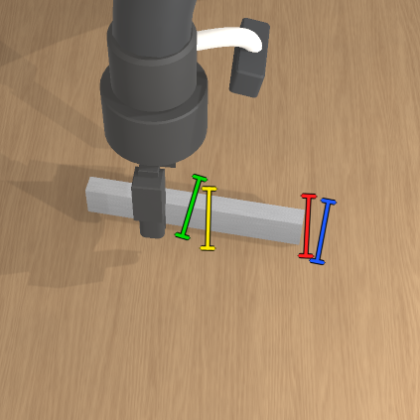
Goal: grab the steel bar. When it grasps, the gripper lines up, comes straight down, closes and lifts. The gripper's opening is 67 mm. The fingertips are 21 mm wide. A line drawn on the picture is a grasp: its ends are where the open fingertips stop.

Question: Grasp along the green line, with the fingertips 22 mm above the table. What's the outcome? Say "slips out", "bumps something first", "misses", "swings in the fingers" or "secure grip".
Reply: secure grip
